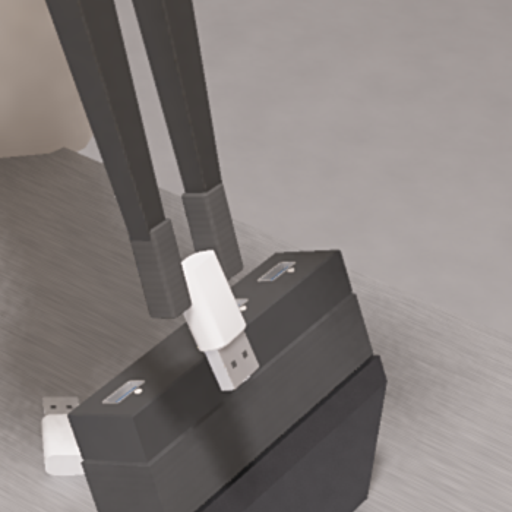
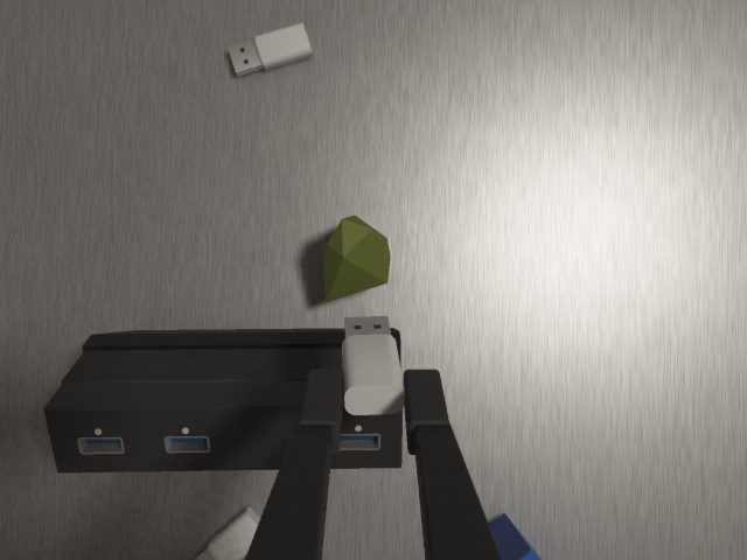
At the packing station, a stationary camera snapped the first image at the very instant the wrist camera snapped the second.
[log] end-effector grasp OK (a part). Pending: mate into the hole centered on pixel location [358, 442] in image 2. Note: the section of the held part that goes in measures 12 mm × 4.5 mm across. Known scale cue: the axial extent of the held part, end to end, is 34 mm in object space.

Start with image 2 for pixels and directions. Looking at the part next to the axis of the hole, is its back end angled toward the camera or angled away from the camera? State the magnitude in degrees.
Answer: Away, 5°

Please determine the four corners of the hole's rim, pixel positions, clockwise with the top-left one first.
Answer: [338, 435], [378, 435], [378, 448], [338, 448]

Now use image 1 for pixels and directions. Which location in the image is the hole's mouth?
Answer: [123, 391]

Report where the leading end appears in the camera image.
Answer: [241, 379]

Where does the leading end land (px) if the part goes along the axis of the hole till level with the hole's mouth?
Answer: [247, 398]

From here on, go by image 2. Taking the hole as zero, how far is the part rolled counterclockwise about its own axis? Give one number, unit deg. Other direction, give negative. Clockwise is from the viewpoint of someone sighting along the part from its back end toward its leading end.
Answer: 0

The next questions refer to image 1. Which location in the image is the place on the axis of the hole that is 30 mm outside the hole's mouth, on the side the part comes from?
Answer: [91, 294]

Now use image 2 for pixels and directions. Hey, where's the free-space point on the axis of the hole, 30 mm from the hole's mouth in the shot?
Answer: [358, 510]

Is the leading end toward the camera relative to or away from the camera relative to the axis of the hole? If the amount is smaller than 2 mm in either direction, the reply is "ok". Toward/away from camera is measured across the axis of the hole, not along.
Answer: Toward

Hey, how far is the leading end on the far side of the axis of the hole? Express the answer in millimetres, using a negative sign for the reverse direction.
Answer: -43.6

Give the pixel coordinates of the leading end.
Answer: [366, 323]

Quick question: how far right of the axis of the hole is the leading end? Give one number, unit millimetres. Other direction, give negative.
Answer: 2.8

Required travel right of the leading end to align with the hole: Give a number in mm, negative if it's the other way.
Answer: -2.8

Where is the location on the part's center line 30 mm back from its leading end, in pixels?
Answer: [373, 389]

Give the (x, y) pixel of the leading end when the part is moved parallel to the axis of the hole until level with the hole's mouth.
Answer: [366, 314]

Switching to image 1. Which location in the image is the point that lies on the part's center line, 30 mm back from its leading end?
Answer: [196, 277]
